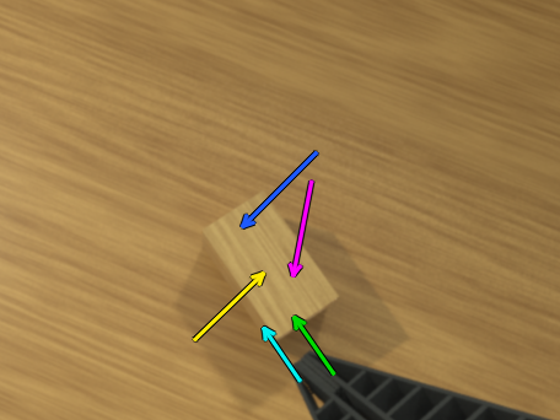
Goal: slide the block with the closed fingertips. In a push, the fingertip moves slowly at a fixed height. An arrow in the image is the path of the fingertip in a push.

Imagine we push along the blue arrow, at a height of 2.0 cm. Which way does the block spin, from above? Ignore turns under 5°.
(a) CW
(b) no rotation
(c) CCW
c
